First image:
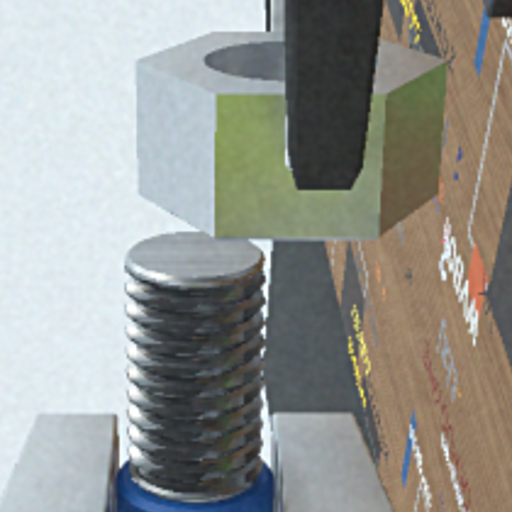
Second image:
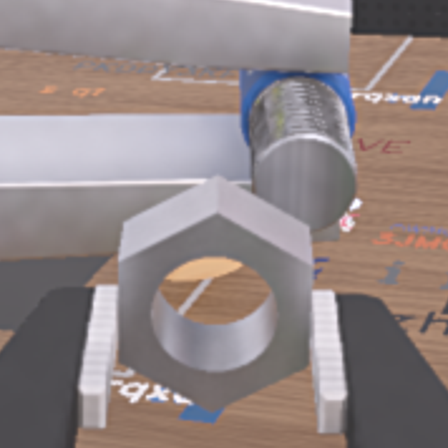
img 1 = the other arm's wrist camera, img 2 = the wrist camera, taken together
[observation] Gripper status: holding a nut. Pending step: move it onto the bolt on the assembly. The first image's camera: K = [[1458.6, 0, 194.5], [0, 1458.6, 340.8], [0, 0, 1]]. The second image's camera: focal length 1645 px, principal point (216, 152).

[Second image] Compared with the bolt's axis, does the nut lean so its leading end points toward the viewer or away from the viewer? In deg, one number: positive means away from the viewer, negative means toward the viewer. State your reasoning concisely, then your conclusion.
If it were straight, the nut would be seen about 25° from end-on
It's seen about 25° from end-on
Its back end leans 25 - 25 = 0°
So: 0

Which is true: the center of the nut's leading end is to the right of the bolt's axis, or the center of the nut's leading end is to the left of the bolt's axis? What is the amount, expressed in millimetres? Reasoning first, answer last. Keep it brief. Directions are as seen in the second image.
Leading end at (215, 271), bolt at (305, 185)
Gap along the axis ≈ 7.9 mm
Pushed straight on, it lands at (216, 241)
Its miss has a component of 90.9 px to the left
Scale that way ≈ 9.19 px/mm
Offset = 90.9 / 9.19 = 9.9 mm
So: left, 9.9 mm

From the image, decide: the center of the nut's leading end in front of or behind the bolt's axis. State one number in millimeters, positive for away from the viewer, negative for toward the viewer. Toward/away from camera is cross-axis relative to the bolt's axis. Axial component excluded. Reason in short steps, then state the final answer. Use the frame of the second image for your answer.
The second image: leading end at (215, 271), bolt at (305, 185)
The first image: leading end at (288, 197), bolt at (195, 253)
Let g be the gap along the axis, d the offset away from the second image's camera, and s the offset to the right in the second image
s ≈ -9.9 mm
In the second image it looks 8.1 mm out along the axis: 0.38 g + 0.92 d + 0.07 s = 8.1
In the first image it looks 4.1 mm out along the axis: 0.94 g + 0.02 d + 0.35 s = 4.1
Solving: g = 7.9 mm, d = 6.3 mm
So: 6.3
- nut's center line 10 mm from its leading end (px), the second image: (214, 314)
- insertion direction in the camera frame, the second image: [0.01, -0.36, 0.93]
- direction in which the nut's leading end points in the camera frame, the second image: [0.01, -0.36, 0.93]
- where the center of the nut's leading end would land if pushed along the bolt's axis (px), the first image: (285, 296)
